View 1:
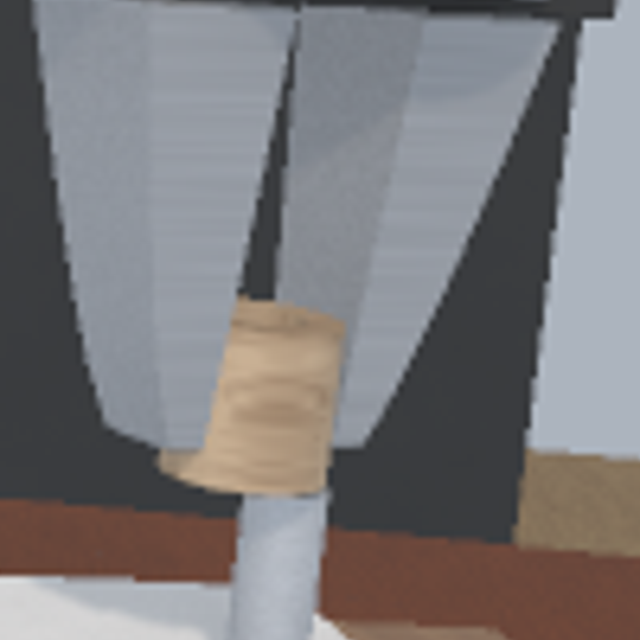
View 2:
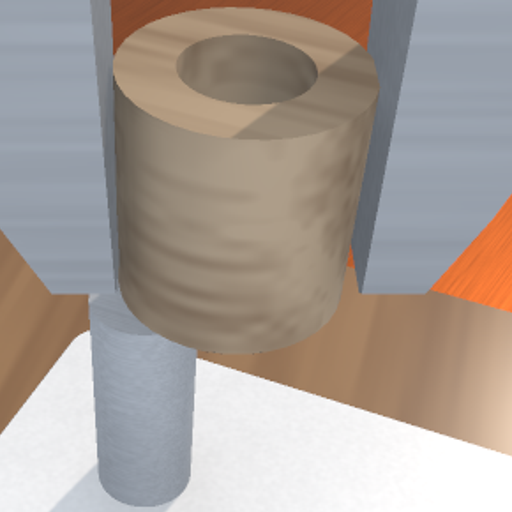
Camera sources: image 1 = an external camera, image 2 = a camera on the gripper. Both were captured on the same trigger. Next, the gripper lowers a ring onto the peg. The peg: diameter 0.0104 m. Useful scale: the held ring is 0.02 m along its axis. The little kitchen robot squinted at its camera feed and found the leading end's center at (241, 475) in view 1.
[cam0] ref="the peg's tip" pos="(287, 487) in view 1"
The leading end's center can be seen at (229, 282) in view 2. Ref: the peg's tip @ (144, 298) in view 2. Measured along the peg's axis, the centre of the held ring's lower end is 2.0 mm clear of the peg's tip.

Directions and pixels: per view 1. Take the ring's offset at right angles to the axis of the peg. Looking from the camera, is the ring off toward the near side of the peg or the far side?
Near side

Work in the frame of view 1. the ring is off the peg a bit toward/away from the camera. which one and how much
toward, 5.5 mm
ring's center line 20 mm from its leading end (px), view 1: (260, 316)
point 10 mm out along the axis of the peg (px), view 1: (296, 409)
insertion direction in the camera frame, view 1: [-0.09, 0.98, 0.17]
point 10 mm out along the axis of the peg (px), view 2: (143, 205)
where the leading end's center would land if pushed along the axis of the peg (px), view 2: (228, 299)
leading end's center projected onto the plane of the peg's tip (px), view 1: (239, 491)

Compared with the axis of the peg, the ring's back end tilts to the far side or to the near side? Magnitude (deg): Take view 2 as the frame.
0°
